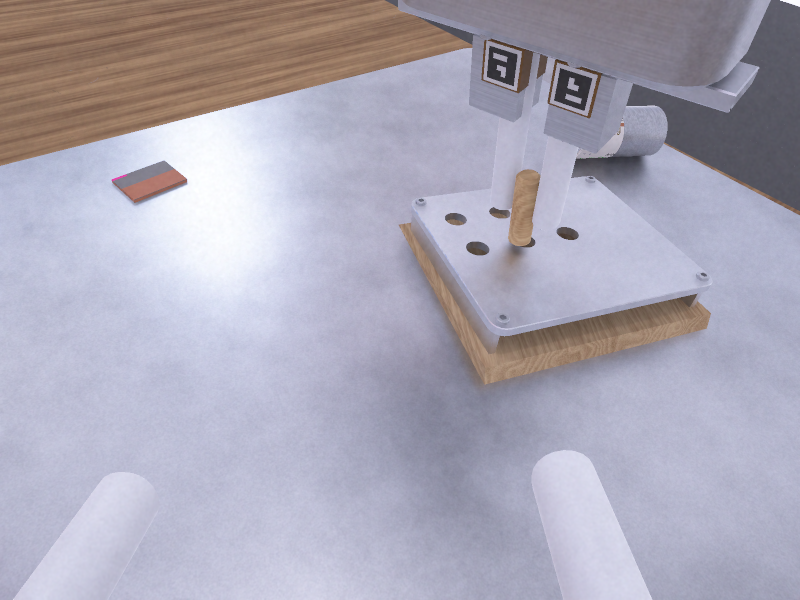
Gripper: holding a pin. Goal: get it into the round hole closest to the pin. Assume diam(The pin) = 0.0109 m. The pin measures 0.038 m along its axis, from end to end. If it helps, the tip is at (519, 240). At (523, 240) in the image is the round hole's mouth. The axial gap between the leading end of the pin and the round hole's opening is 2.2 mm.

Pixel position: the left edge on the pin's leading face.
(510, 239)
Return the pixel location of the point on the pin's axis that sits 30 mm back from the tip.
(526, 190)
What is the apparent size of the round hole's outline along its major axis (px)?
23 px
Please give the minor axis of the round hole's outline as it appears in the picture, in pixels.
13 px
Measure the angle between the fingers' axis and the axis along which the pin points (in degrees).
2°
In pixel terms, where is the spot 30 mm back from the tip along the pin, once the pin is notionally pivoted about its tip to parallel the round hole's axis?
(534, 186)
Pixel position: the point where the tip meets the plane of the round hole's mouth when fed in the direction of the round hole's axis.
(518, 244)
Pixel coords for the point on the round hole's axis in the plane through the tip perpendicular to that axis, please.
(524, 237)
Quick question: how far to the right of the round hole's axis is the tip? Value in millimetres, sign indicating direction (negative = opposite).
-2.2
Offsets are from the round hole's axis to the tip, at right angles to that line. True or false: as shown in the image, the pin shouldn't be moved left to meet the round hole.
True
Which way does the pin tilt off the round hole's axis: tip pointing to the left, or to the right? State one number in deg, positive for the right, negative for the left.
5
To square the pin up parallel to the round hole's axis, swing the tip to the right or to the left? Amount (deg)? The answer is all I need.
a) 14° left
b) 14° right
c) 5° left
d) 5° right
c
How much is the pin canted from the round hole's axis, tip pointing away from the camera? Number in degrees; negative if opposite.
8
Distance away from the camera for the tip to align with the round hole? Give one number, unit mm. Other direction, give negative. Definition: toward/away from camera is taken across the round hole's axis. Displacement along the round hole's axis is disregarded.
4.2
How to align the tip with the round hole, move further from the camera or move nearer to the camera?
further
